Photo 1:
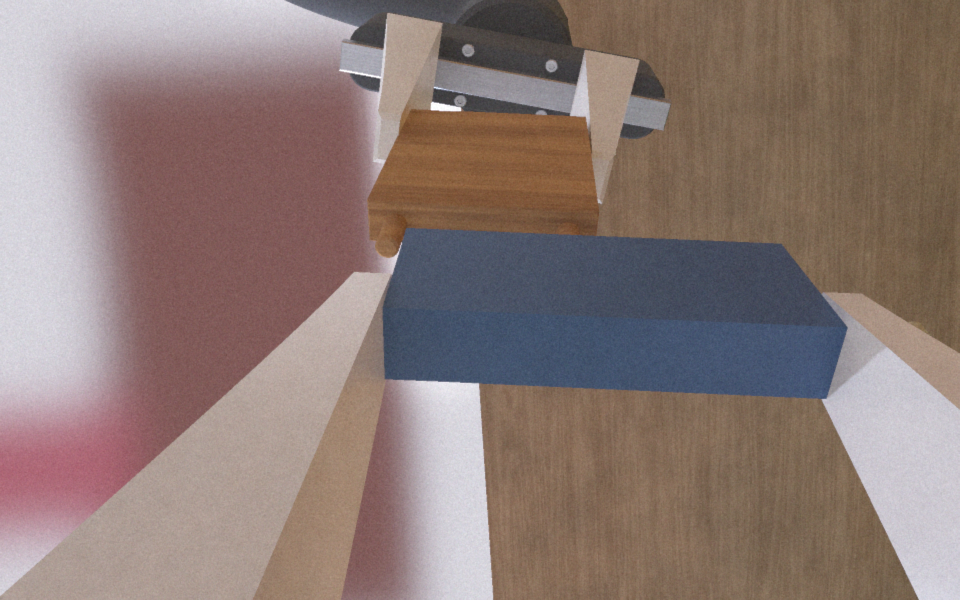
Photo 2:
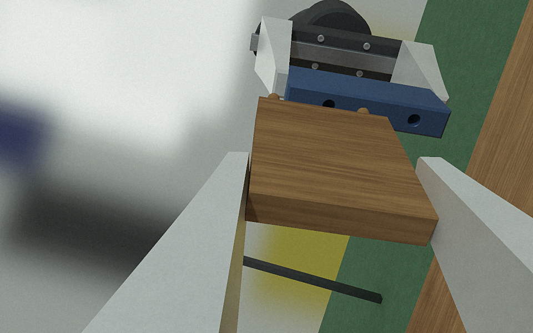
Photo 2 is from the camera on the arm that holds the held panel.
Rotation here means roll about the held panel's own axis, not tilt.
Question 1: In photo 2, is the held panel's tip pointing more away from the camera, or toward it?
away

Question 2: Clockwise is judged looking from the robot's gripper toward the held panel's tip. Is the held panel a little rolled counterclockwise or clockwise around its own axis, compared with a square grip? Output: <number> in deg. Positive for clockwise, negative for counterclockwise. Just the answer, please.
+8
